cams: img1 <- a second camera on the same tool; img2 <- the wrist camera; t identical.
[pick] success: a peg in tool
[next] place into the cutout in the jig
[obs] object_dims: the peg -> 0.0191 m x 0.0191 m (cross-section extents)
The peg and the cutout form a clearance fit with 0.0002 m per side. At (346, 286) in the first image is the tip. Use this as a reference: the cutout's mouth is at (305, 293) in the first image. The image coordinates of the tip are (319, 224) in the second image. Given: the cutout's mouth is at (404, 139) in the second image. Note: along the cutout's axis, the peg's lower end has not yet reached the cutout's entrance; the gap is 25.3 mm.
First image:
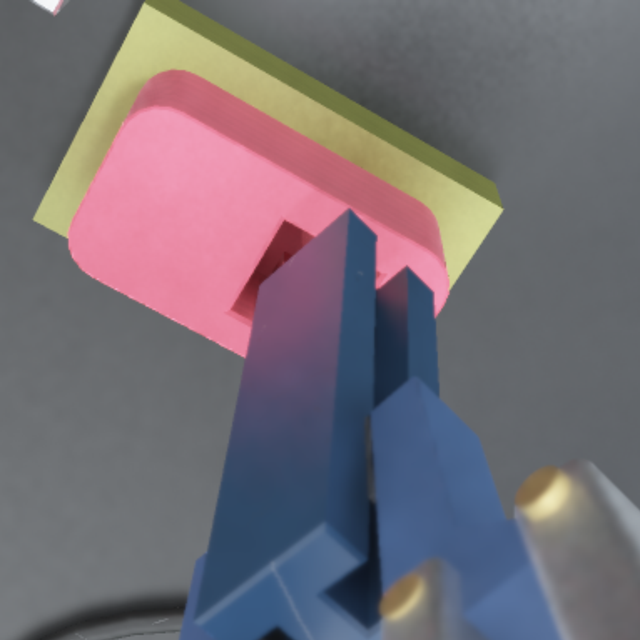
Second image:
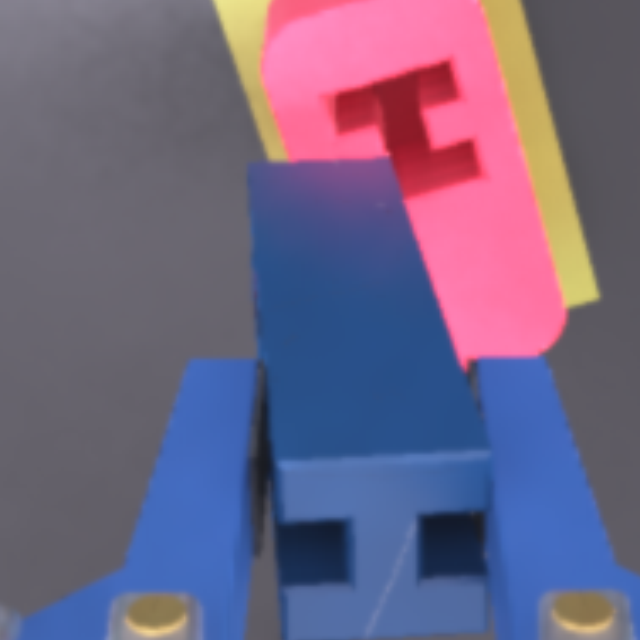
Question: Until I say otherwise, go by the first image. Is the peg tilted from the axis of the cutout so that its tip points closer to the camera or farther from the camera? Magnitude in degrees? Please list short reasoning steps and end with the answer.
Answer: Tip at (346, 286)
50 mm back along its center line: (334, 458)
If it were straight, that would be at (348, 434)
The difference has a component of 24.2 px farther from the camera
At about 7.12 px/mm, that's 24.2 / 7.12 = 3.4 mm
Its back end leans asin(3.4 / 50) = 4° that way, so its tip points closer to the camera
Final answer: 4° closer
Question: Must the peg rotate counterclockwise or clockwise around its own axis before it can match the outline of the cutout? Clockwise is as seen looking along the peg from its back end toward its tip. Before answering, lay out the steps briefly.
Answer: Across its tip, its midline runs from (306, 247) to (385, 324)
Matched to the cutout, that would run from (296, 259) to (396, 313)
So it's rolled about 16° clockwise
Final answer: counterclockwise
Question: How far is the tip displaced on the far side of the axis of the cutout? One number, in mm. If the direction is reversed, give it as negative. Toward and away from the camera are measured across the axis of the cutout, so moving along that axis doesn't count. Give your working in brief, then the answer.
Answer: The first image: tip at (346, 286), cutout at (305, 293)
The second image: tip at (319, 224), cutout at (404, 139)
Let g be the gap along the axis, d the offset away from the first image's camera, and s the offset to the right in the first image
s ≈ 6.8 mm
In the first image it looks -1.4 mm out along the axis: 0.37 g + 0.93 d - 0.03 s = -1.4
In the second image it looks 9.7 mm out along the axis: 0.33 g - 0.57 d - 0.75 s = 9.7
Solving: g = 25.3 mm, d = -11.3 mm
Final answer: -11.3
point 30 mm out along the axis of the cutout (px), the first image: (300, 364)
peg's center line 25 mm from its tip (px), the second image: (333, 295)
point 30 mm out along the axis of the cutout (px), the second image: (415, 213)
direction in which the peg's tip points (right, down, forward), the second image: [-0.08, -0.39, 0.92]
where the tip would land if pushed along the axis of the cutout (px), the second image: (319, 161)
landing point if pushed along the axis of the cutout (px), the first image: (346, 232)
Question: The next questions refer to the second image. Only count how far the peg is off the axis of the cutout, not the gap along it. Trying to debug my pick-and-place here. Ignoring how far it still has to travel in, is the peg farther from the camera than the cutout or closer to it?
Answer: Farther
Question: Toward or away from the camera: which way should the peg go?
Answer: Toward the camera
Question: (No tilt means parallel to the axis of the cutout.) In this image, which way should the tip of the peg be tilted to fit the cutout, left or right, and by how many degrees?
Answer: Right, 4 degrees
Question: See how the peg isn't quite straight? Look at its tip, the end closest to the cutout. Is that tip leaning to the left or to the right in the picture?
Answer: Left
